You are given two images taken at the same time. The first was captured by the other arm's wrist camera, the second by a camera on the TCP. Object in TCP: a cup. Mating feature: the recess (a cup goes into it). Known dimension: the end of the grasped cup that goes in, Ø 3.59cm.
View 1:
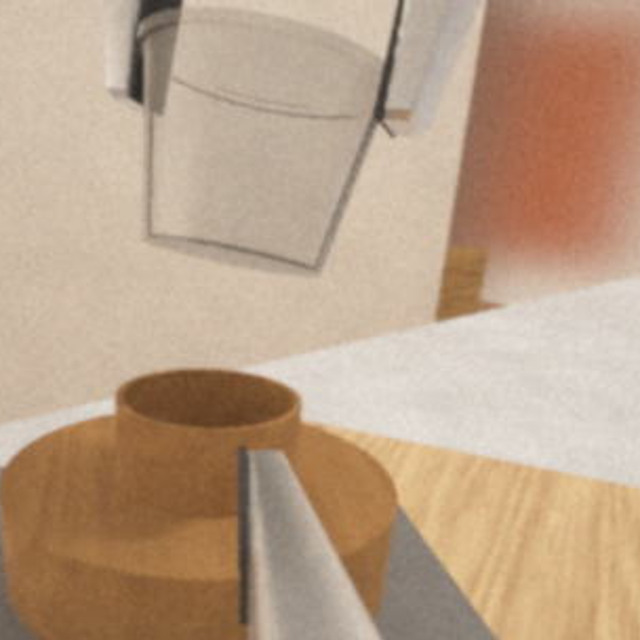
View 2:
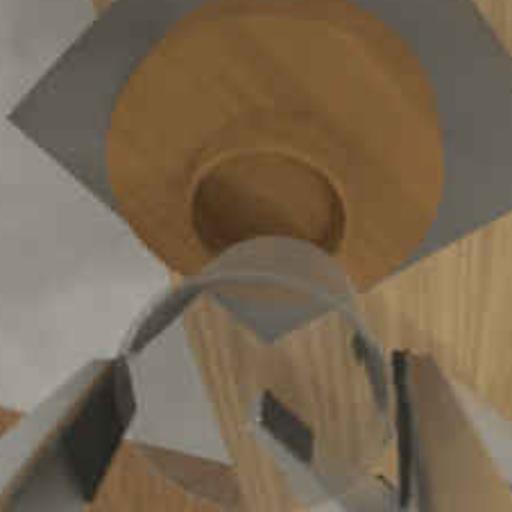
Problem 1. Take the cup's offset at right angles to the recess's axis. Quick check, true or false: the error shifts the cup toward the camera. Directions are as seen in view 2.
False
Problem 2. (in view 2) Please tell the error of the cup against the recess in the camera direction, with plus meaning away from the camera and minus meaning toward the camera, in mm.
+2 mm
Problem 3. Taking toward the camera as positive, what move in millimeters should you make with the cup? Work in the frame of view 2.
2 mm
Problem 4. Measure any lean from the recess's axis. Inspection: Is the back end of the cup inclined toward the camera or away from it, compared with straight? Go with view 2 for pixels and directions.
The back end is inclined 16.5° toward the camera.
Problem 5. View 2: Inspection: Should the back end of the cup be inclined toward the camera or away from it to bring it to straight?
The back end should be inclined 16.5° away from the camera.
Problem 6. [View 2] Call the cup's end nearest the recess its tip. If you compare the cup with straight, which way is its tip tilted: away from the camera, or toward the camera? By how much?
Away from the camera, 16.5 degrees
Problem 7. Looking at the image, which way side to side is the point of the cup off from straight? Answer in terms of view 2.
Right
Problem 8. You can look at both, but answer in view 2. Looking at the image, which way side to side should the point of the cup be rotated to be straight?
Left
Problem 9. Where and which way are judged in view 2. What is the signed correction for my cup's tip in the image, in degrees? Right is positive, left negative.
-3.0°
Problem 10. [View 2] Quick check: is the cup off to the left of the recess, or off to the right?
It's off to the right.
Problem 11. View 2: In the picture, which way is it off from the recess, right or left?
right
